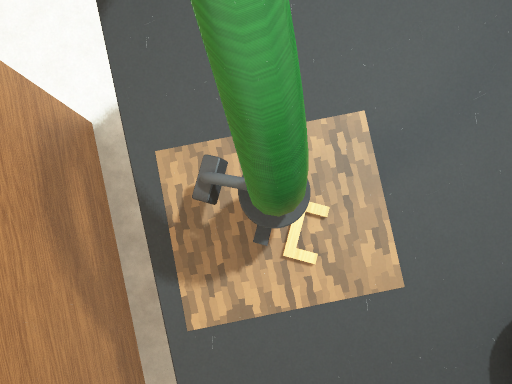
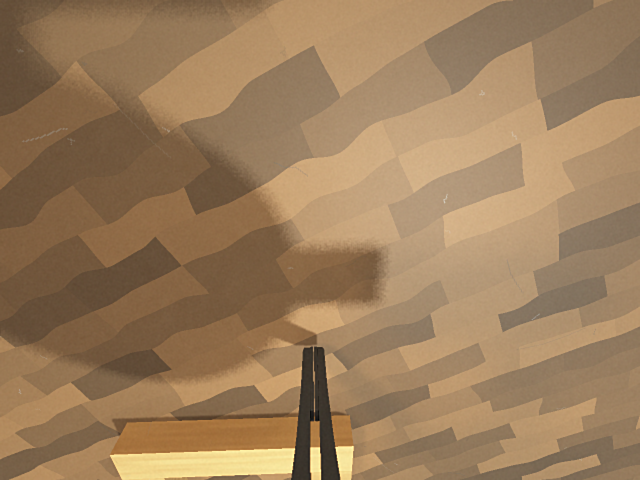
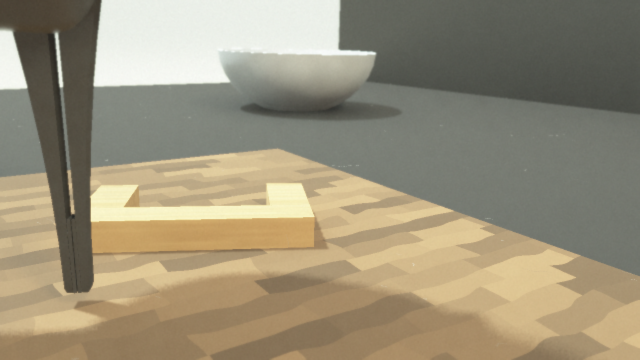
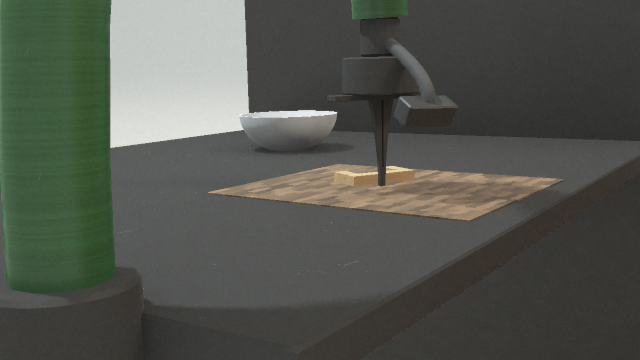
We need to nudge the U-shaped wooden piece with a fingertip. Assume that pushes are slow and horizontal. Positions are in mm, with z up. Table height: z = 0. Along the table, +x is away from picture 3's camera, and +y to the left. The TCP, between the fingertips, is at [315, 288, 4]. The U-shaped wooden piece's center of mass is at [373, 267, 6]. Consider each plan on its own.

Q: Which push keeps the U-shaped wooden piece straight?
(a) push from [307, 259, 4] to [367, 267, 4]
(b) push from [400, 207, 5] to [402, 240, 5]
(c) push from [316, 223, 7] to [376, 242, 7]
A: (a)

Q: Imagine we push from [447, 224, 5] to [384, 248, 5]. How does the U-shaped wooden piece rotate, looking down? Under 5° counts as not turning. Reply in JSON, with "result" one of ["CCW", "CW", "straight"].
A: {"result": "CW"}

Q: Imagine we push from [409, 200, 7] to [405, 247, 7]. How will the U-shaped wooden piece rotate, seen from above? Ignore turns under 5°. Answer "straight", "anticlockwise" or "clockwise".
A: anticlockwise

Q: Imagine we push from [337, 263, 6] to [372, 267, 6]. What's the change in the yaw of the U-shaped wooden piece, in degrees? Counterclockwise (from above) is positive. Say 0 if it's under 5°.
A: 0

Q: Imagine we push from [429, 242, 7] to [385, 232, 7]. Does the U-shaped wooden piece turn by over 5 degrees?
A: Yes.

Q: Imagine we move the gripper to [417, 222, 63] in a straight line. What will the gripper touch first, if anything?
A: Nothing

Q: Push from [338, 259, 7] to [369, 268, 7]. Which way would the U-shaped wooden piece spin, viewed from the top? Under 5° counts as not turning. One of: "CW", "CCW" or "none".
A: none

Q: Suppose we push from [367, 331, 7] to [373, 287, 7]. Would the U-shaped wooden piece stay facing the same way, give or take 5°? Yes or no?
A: Yes

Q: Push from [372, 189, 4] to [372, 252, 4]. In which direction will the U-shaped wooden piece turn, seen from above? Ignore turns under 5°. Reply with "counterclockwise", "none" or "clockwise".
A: none

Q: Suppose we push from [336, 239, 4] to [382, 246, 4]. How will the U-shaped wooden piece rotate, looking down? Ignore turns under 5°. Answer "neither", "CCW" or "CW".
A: CCW

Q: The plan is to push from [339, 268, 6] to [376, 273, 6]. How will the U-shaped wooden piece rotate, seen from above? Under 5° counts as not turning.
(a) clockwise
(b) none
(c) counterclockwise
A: a

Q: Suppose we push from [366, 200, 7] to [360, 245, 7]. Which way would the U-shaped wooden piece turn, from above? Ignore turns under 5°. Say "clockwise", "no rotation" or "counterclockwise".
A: clockwise

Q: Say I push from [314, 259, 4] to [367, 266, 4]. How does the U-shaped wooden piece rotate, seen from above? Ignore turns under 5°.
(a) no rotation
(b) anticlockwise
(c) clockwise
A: a

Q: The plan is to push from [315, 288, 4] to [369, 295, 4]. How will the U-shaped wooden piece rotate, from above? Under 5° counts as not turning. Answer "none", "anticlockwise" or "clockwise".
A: clockwise
